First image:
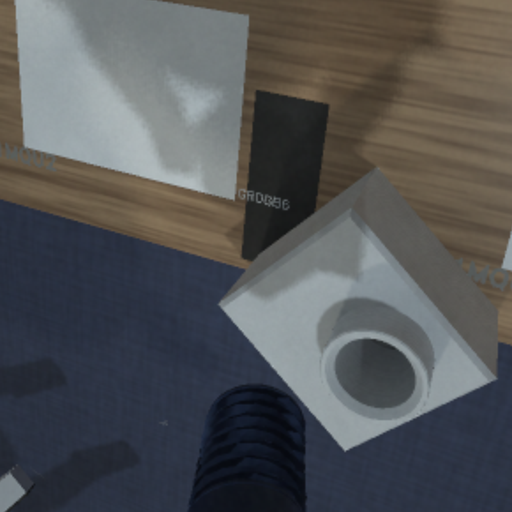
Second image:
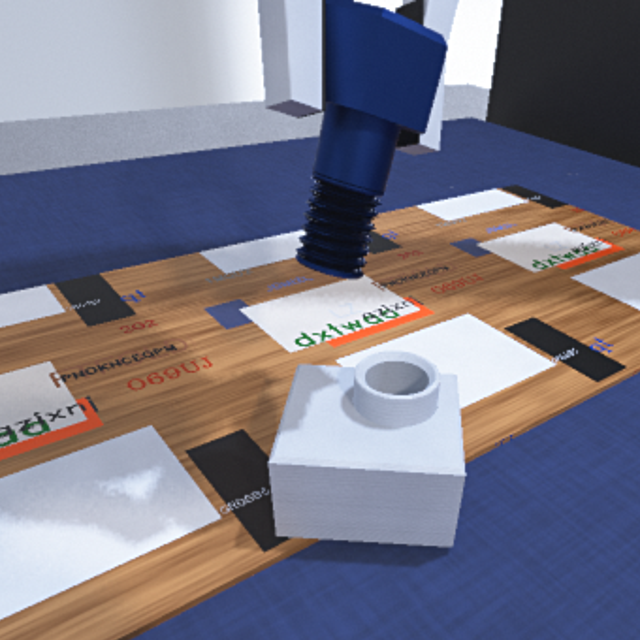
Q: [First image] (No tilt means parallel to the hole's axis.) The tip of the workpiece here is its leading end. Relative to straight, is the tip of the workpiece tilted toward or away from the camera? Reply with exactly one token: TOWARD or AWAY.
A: AWAY

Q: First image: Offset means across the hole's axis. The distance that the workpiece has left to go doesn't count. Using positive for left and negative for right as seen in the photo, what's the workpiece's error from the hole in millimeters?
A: +19.8 mm

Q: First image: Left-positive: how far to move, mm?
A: -19.8 mm

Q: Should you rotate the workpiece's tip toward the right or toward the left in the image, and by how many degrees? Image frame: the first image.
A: Toward the right, 18°

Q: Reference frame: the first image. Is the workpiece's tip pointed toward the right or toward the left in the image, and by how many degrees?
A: Toward the left, 18°

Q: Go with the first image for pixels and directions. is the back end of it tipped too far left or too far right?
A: right

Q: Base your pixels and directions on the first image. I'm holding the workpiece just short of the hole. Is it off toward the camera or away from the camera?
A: It's off toward the camera.

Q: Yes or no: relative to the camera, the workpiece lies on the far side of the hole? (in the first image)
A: No
